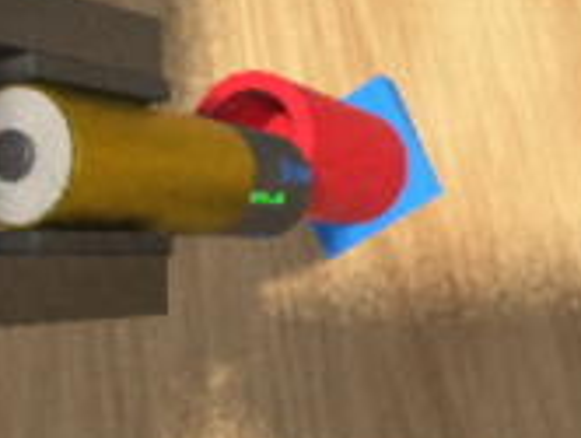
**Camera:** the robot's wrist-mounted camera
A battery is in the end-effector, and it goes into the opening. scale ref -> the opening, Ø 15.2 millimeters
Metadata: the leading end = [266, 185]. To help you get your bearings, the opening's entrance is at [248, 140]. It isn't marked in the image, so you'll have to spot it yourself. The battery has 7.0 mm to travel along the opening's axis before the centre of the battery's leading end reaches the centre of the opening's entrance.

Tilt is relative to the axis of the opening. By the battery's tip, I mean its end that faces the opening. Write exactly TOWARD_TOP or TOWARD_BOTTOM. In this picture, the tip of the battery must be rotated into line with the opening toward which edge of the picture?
TOWARD_BOTTOM
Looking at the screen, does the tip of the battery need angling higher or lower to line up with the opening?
Lower
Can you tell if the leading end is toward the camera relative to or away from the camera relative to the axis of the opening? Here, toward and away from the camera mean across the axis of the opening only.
toward
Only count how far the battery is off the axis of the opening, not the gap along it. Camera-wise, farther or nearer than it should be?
Nearer
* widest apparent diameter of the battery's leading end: 105 px
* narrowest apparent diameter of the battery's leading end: 92 px
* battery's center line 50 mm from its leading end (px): [16, 155]
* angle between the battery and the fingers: 5.1°
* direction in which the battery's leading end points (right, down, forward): [0.44, -0.01, 0.90]
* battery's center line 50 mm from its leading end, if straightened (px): [27, 141]
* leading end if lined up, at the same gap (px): [225, 134]
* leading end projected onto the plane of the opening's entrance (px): [289, 189]
